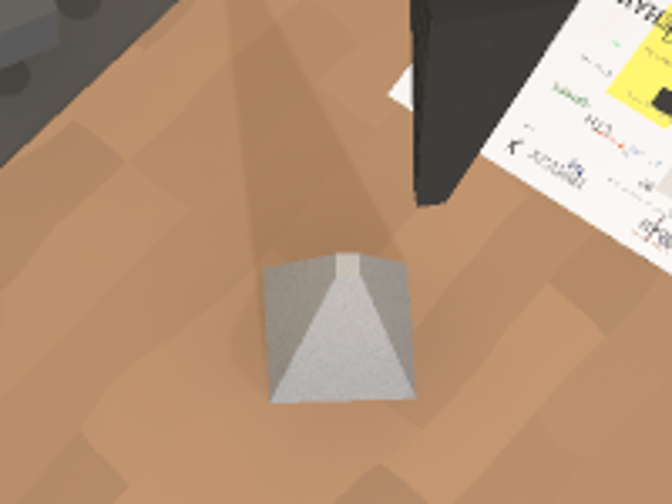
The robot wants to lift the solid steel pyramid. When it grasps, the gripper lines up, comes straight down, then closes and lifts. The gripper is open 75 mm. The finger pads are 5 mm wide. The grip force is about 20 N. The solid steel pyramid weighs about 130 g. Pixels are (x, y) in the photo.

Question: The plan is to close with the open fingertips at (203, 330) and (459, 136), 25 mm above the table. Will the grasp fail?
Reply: Yes
